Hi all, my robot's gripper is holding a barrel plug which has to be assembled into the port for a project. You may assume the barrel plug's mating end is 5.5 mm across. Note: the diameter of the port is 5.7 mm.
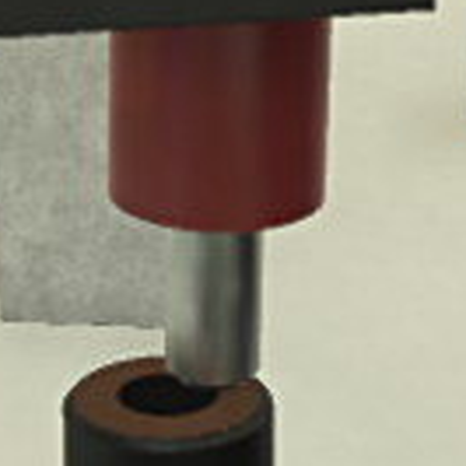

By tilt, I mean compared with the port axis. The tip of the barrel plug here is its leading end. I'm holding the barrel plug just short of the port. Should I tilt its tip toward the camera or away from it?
Toward the camera.
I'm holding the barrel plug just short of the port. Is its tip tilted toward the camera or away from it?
Away from the camera.
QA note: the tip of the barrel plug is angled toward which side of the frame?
Left
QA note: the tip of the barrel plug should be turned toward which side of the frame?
Right
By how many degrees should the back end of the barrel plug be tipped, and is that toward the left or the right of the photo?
2°, toward the left.
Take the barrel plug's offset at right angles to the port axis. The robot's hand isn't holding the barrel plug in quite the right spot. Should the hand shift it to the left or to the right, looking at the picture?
It should shift it to the left.
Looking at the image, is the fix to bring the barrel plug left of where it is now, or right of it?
The fix is to bring it left.
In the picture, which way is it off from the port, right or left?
right
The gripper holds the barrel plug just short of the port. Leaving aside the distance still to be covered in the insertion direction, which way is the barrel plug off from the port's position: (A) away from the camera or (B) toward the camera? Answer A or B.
A
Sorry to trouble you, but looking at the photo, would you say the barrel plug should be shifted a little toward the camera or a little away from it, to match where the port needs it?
toward
